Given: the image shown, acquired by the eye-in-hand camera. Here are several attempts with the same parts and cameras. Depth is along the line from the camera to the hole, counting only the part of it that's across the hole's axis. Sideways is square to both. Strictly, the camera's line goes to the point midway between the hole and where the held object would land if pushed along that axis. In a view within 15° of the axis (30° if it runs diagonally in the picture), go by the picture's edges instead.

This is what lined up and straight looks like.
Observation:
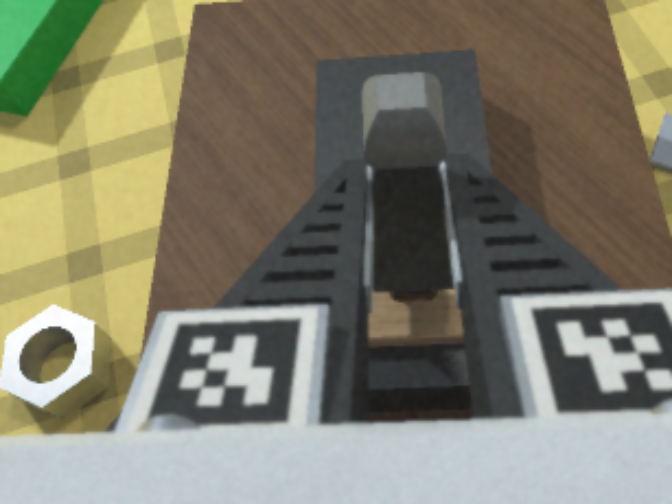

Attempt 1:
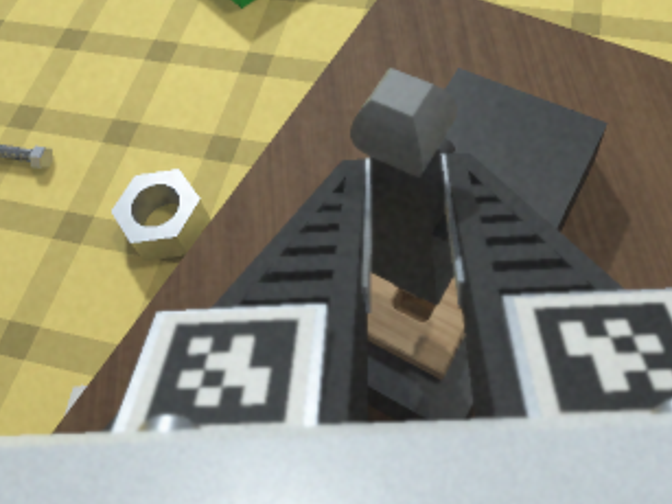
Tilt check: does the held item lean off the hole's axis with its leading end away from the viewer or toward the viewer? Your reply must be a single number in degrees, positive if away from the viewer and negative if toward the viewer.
0

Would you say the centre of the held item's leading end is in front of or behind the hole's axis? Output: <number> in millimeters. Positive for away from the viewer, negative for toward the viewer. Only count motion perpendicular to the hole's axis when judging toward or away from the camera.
0.1

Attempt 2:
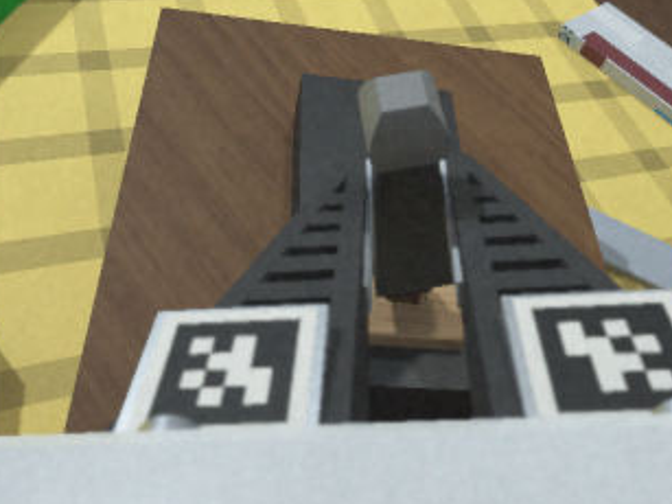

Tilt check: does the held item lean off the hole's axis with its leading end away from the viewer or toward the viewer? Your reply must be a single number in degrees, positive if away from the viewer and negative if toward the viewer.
14

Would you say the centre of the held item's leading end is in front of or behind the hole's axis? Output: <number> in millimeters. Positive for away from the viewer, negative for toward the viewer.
0.5

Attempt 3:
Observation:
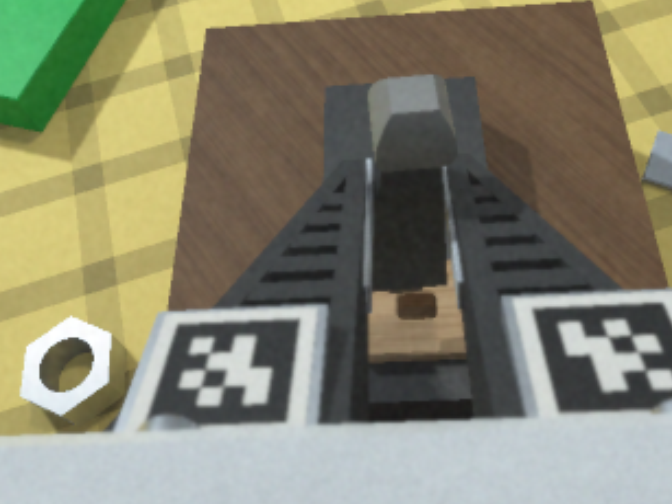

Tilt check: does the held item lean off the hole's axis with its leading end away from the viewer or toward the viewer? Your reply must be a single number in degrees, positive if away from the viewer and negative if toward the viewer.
1

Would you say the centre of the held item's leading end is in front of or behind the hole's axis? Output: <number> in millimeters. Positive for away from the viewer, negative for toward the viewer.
0.1
